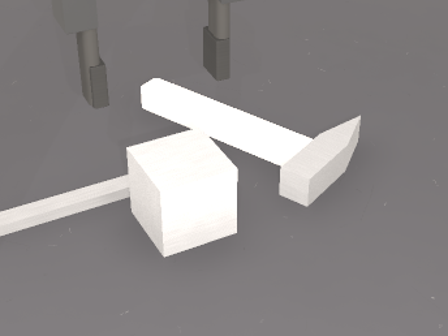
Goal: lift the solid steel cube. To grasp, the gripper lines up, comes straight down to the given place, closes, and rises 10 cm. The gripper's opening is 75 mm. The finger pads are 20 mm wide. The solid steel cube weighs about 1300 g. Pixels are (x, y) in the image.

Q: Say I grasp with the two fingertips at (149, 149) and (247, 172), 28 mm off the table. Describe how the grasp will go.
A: It slips out as the fingers close.
